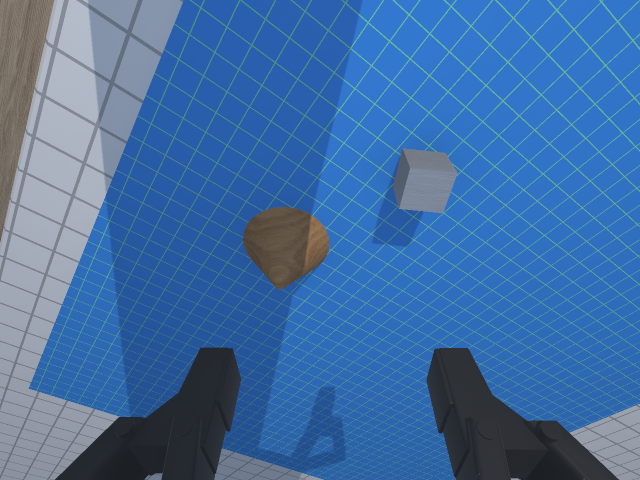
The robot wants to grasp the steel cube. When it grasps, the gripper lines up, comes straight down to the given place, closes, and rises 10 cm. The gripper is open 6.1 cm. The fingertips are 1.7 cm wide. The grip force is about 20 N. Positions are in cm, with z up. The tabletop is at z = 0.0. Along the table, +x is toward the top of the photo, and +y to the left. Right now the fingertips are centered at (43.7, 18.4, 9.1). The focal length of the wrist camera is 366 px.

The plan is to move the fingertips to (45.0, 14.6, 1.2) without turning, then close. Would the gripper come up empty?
No.

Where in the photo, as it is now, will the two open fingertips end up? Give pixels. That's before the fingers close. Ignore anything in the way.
(346, 201) and (479, 200)

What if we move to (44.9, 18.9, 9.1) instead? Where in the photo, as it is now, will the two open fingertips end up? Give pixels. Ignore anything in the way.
(214, 339) and (420, 339)

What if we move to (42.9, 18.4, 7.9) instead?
(246, 348) and (418, 348)

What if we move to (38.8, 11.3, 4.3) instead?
(410, 340) and (534, 341)
